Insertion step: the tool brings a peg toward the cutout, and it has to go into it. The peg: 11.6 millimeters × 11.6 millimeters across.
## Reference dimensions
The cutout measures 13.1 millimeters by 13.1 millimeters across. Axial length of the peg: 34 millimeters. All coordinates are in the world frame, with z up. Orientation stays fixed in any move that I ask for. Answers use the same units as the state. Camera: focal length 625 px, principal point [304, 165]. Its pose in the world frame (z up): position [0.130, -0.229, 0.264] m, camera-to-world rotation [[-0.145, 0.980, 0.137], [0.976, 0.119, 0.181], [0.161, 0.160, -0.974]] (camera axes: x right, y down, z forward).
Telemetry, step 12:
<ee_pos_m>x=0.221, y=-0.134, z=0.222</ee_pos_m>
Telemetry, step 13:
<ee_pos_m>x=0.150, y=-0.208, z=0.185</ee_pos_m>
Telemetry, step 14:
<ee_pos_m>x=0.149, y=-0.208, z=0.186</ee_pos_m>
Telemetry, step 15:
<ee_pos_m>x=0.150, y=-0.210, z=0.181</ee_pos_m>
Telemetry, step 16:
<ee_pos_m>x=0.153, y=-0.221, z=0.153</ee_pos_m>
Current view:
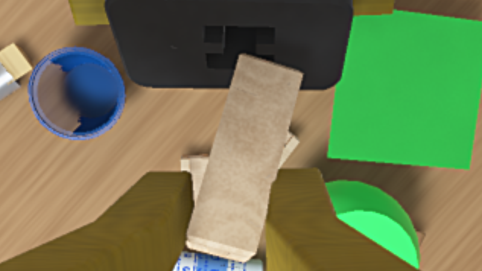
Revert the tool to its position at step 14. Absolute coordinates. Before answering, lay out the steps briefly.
Now at x=0.153, y=-0.221, z=0.153
Move by x=-0.004, y=0.013, z=0.033
x: 0.153 - 0.004 = 0.149
y: -0.221 + 0.013 = -0.208
z: 0.153 + 0.033 = 0.186
Answer: x=0.149, y=-0.208, z=0.186
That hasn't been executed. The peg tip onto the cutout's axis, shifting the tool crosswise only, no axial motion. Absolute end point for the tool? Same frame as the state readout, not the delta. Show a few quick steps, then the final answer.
Now at x=0.153, y=-0.221, z=0.153
Move by x=0.001, y=-0.005, z=-0.001
x: 0.153 + 0.001 = 0.154
y: -0.221 - 0.005 = -0.226
z: 0.153 - 0.001 = 0.152
Answer: x=0.154, y=-0.226, z=0.152
